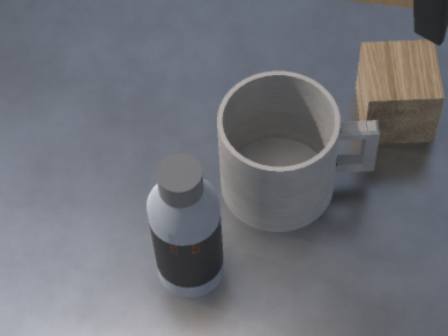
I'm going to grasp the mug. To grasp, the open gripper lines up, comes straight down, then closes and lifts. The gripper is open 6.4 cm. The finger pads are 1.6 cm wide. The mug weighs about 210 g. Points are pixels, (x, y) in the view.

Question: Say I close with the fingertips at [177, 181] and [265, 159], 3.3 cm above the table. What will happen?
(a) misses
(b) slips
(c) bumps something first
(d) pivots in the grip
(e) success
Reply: e
